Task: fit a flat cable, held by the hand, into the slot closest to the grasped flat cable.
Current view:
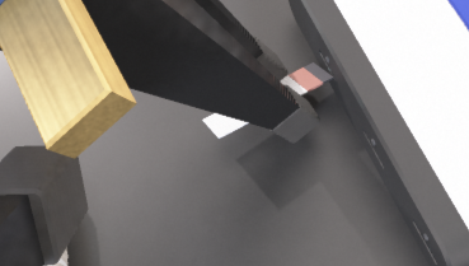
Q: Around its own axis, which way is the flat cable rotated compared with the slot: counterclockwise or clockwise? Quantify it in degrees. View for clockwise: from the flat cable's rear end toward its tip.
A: 24° counterclockwise

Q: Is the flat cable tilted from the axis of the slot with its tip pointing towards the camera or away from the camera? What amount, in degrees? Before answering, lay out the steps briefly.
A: If it were straight, the flat cable would be seen about 77° from end-on
It's seen about 70° from end-on
Its rear end leans 77 - 70 = 7° towards the camera, so its tip points away from the camera
Answer: 7° away

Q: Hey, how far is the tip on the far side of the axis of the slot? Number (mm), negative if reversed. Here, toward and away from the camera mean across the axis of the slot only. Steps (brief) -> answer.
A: Tip at (323, 70), slot at (328, 66)
Gap along the axis ≈ 1.4 mm
Pushed straight in, it lands at (327, 68)
Its miss has a component of 1.6 px away from the camera
Scale that way ≈ 0.7 px/mm
Offset = 1.6 / 0.7 = 2.3 mm
Answer: 2.3

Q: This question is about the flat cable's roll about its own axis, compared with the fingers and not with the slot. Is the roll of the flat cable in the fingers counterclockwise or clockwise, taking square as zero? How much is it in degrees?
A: 24° counterclockwise

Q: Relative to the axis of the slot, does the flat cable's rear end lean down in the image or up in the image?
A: Down

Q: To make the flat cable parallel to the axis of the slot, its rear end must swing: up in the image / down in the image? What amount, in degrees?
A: 6° up
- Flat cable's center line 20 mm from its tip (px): (271, 97)
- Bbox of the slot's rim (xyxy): [319, 49, 337, 84]
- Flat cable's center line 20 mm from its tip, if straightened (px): (267, 92)
